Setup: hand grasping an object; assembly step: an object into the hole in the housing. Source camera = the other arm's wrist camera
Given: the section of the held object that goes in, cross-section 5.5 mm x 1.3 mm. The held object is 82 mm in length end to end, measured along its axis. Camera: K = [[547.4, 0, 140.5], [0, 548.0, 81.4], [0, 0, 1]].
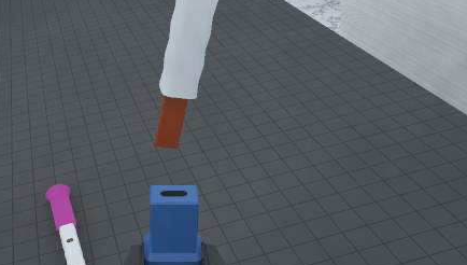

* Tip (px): x=166, y=146
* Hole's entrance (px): x=173, y=193
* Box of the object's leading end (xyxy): [154, 143, 178, 148]
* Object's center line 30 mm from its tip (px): x=192, y=19
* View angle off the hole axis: 51°
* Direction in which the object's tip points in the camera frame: [-0.16, 0.90, 0.40]
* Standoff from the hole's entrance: 11.8 mm
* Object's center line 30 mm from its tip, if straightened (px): x=167, y=20
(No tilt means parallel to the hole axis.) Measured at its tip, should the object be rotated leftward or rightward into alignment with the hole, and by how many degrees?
Rightward, 10°
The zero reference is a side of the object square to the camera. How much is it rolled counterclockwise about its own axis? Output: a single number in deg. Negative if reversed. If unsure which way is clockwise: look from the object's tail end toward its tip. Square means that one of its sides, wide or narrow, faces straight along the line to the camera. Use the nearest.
14
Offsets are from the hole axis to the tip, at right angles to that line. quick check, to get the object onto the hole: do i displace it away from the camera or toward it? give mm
toward the camera, 1.8 mm
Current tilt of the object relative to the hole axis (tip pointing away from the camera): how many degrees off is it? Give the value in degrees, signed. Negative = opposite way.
-4
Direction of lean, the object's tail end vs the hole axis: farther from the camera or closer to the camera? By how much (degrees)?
Farther, 4°
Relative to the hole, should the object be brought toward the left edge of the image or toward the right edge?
It should be brought toward the right edge.
